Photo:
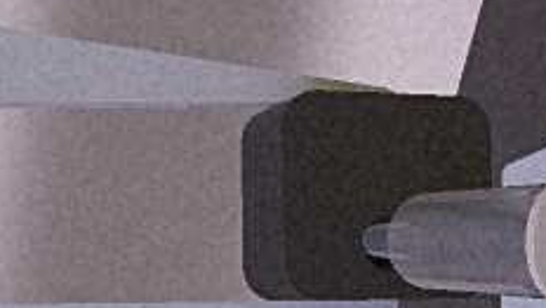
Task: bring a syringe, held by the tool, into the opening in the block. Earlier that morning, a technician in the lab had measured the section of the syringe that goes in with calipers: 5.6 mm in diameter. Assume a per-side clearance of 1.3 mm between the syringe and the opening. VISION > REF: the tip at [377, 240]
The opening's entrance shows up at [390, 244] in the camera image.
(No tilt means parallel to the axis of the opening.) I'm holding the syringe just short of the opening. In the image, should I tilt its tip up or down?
Down
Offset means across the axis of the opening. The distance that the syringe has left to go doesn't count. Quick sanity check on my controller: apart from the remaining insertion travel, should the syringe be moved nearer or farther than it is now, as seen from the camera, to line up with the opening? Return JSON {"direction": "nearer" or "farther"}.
{"direction": "farther"}
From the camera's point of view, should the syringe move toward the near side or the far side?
Toward the far side.
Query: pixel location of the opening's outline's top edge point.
[387, 216]
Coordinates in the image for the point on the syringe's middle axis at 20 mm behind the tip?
[438, 240]
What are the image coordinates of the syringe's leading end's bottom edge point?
[379, 256]
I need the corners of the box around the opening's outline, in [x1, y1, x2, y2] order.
[364, 216, 416, 272]
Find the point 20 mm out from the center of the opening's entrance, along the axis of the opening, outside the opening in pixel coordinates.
[449, 236]
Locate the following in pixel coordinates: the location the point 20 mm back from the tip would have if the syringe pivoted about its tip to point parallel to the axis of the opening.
[437, 232]
